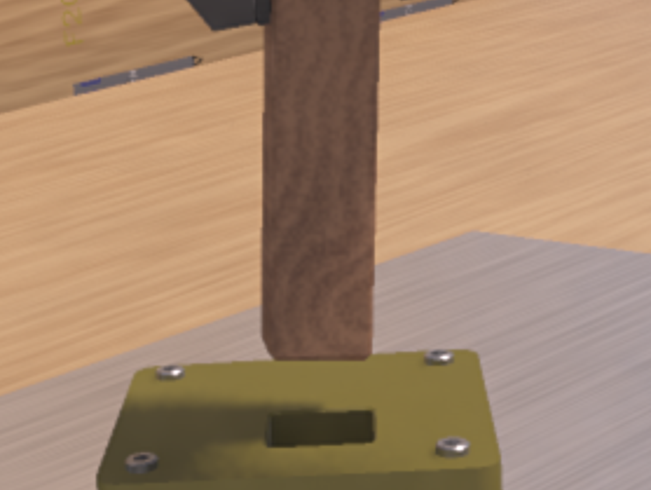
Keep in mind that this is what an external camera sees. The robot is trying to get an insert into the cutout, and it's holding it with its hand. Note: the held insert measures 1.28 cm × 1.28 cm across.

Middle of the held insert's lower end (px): (315,351)
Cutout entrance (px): (320,426)
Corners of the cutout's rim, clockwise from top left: (270,412), (373,406), (374,442), (265,447)
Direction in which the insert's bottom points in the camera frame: [0.01, 0.98, 0.20]
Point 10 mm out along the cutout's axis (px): (315,351)
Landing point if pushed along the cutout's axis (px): (320,422)
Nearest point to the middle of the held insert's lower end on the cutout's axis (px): (315,355)
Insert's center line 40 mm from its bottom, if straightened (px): (291,34)
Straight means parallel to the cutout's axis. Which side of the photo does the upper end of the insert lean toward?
The right.
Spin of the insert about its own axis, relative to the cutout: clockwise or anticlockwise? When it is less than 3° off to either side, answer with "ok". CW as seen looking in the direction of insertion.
Anticlockwise
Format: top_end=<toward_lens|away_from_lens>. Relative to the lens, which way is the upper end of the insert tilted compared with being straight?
top_end=away_from_lens
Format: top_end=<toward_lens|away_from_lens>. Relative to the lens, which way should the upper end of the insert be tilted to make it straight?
top_end=toward_lens
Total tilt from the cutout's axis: 7°
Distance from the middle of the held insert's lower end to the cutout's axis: 1.8 mm
